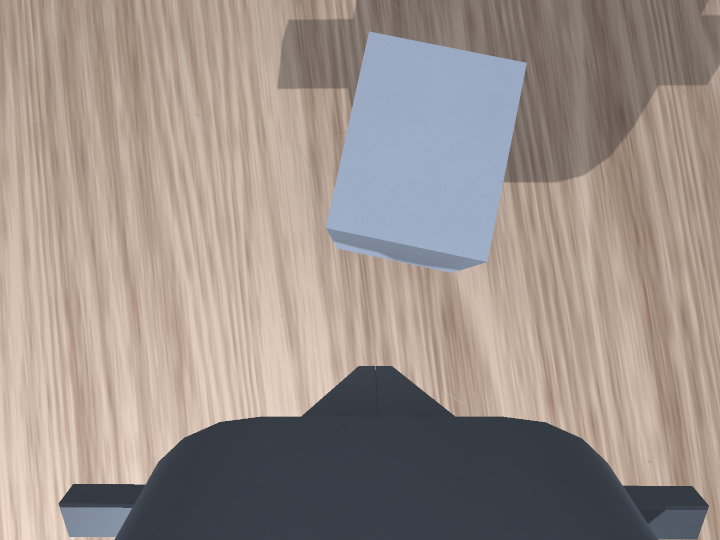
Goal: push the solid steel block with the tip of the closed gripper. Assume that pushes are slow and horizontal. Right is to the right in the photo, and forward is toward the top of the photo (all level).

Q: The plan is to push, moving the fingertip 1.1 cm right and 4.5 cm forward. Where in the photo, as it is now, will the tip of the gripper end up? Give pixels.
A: [407, 229]

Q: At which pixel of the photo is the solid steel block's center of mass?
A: [416, 170]

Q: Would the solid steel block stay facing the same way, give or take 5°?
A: Yes

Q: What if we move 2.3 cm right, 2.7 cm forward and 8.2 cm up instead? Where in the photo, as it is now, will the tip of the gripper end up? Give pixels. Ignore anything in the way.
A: [552, 273]

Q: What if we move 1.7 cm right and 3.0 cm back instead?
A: [428, 470]
